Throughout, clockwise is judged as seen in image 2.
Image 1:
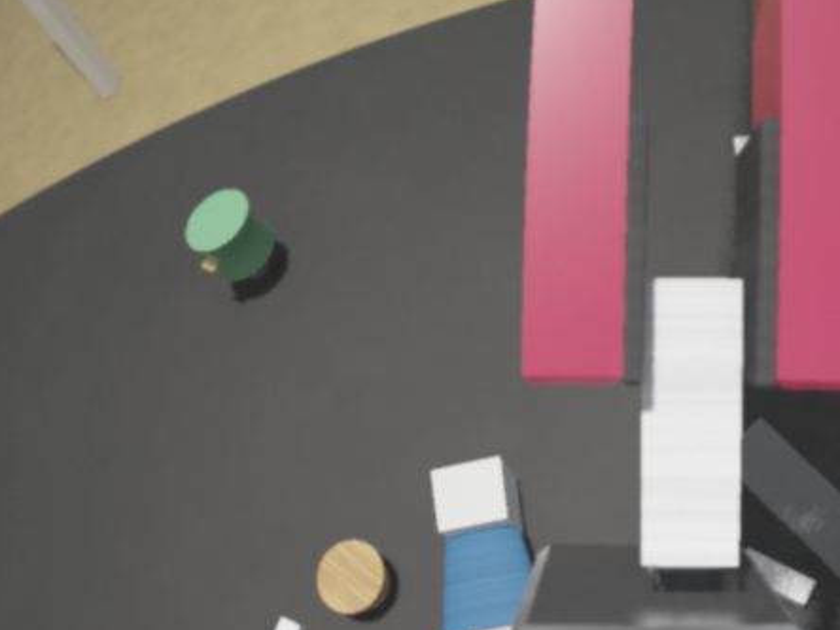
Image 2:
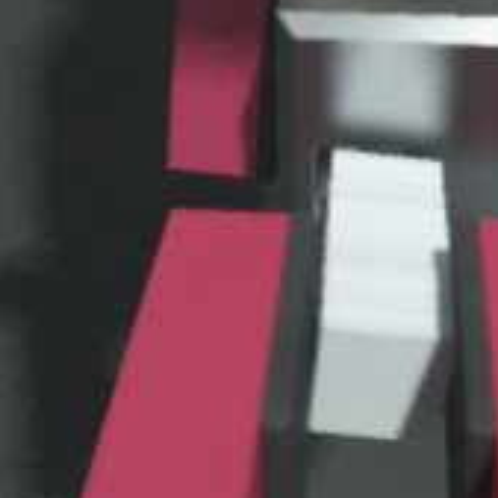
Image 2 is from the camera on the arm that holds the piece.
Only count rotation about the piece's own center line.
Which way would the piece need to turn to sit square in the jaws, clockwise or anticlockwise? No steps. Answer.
anticlockwise
